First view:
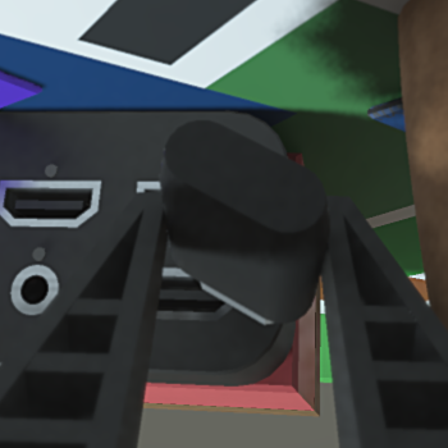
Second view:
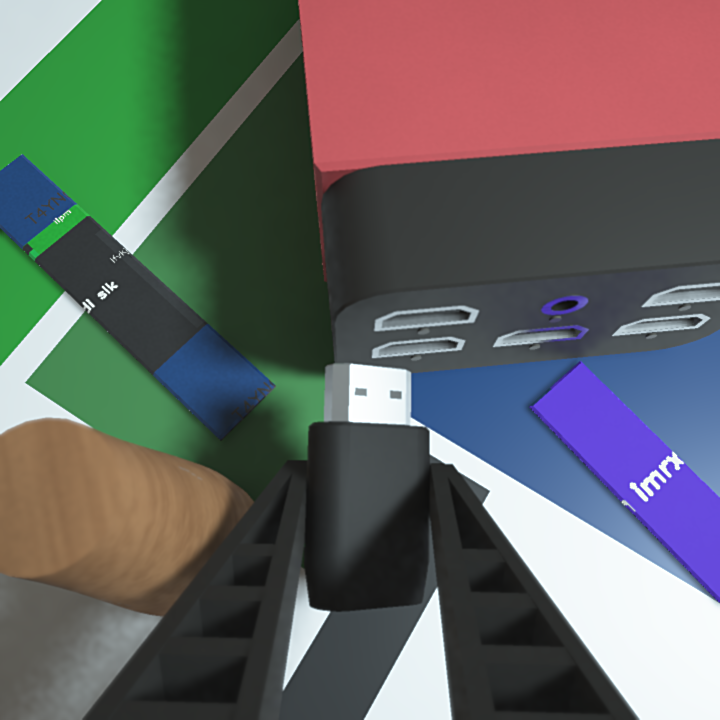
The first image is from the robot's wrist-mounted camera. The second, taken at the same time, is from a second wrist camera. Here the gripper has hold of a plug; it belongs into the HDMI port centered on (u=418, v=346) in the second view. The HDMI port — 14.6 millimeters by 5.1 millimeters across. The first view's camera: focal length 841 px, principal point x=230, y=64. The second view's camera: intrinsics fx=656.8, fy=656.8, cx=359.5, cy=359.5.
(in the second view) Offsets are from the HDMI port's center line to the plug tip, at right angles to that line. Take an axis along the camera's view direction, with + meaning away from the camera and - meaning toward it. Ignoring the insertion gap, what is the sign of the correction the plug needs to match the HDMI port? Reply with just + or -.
+
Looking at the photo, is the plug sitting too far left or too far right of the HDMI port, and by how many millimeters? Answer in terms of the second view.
Too far left, 8.3 mm
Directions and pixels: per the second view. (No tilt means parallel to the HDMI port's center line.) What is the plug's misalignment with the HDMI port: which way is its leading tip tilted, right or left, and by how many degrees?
Right, 8 degrees
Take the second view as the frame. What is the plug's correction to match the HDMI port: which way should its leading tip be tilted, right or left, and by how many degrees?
Left, 8 degrees
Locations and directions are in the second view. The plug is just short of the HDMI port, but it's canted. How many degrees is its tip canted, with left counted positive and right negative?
-8°
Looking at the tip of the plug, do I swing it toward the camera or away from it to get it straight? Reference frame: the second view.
Away
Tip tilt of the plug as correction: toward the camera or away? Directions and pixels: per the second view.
As correction, the tip should be tilted 10° away from the camera.
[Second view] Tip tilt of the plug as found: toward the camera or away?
As found, the tip is tilted 10° toward the camera.
